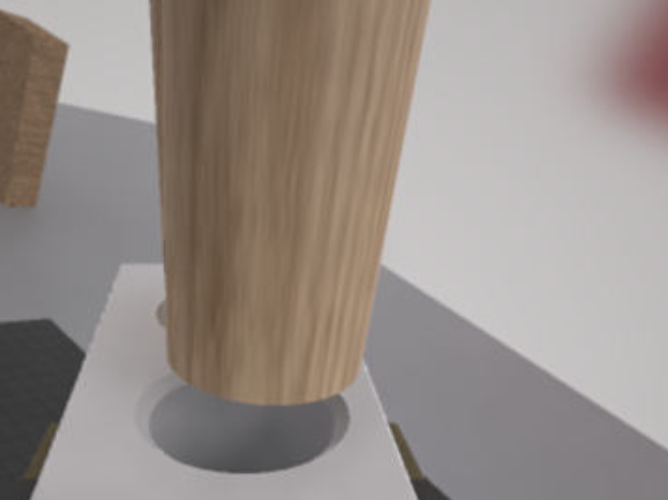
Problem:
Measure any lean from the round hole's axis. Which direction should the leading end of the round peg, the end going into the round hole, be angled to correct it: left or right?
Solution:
right

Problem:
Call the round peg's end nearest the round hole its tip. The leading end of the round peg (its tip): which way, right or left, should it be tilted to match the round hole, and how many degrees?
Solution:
Right, 3°

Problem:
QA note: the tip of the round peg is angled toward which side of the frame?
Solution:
Left

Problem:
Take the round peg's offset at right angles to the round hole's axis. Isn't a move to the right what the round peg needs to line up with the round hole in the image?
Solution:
No

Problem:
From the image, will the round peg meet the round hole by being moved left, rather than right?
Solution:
Yes

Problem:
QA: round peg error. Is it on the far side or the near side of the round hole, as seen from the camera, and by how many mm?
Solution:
Far side, 2.3 mm

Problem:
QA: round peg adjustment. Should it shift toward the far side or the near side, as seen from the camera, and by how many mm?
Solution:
Near side, 2.3 mm
